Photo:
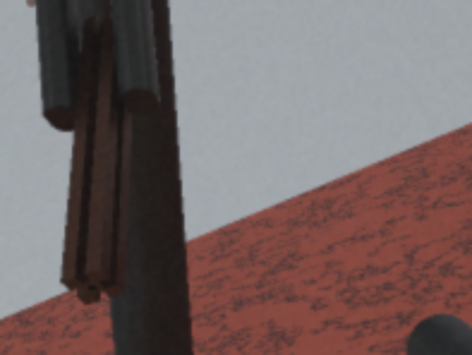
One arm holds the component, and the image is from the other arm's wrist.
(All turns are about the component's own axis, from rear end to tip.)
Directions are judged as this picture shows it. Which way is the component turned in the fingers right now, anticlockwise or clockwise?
Anticlockwise
